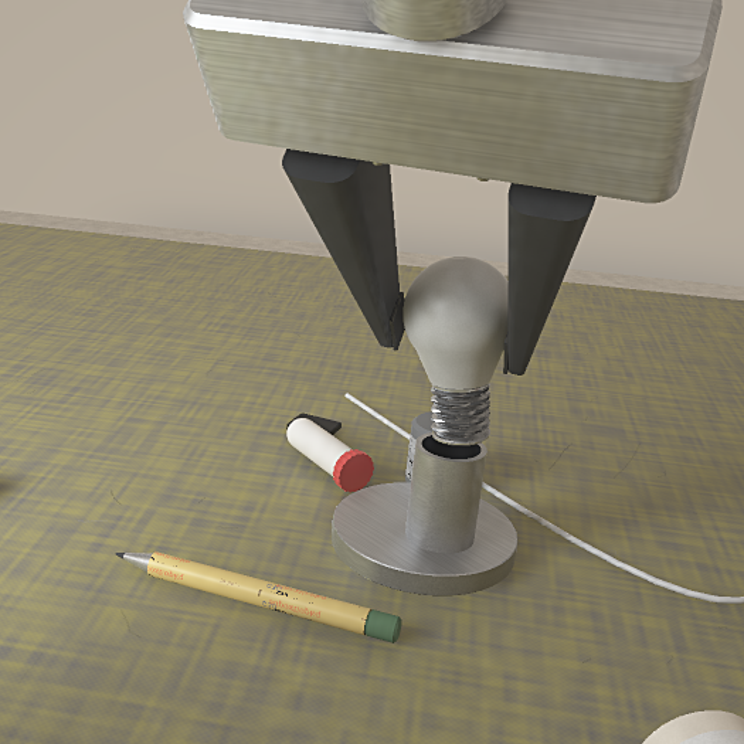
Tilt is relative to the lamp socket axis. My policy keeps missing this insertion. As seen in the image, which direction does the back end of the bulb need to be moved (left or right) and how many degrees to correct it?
Right, 8 degrees
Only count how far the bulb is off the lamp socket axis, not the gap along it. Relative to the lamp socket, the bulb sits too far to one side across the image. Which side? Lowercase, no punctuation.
right
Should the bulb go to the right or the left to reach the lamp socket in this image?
The left
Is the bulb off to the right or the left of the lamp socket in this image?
The right
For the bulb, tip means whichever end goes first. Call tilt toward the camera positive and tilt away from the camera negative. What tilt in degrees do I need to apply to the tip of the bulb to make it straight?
-2°
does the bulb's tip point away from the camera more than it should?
no
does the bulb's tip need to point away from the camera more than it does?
yes
